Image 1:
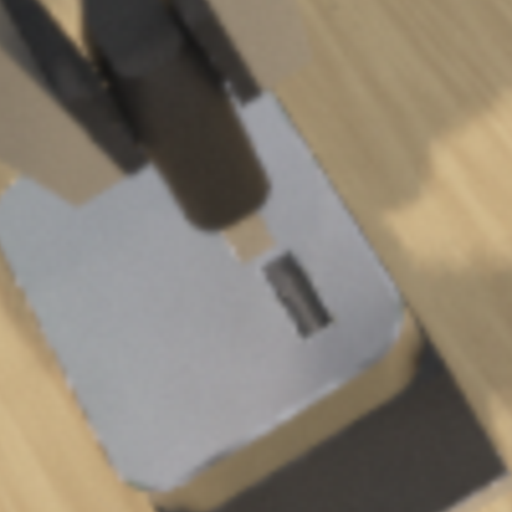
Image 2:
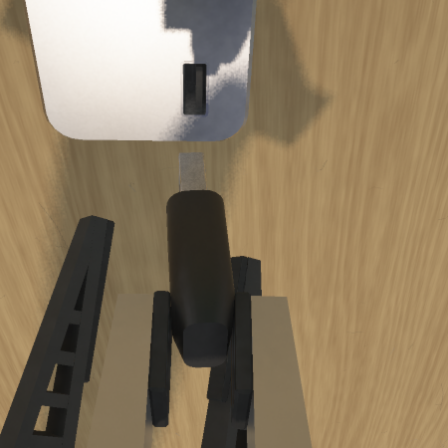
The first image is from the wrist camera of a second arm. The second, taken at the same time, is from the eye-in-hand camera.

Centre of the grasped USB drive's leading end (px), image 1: (235, 216)
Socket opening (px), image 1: (297, 294)
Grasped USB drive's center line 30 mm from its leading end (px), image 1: (156, 70)
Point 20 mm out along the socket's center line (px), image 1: (249, 231)
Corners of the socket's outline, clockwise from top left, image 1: (260, 268), (290, 249), (334, 321), (303, 341)
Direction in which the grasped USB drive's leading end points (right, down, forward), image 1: [0.12, 0.34, 0.93]
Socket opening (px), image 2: (194, 89)
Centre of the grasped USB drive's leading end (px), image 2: (190, 177)
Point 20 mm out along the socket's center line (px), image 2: (192, 154)
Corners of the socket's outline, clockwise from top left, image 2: (182, 63), (206, 63), (205, 115), (183, 114)
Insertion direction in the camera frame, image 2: [0.03, -0.79, 0.61]
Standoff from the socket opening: 25.6 mm
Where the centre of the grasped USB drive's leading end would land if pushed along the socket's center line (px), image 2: (193, 92)
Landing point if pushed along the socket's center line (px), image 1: (298, 299)
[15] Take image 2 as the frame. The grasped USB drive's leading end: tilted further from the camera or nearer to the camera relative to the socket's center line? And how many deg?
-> 0 degrees
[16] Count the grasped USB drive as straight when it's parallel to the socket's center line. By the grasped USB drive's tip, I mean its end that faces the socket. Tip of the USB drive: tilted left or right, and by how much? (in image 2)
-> Left by 5°
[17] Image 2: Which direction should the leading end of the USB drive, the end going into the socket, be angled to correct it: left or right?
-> right
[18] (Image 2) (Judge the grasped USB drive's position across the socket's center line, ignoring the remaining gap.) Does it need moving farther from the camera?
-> No.
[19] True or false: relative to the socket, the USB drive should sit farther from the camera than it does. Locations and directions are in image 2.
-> False
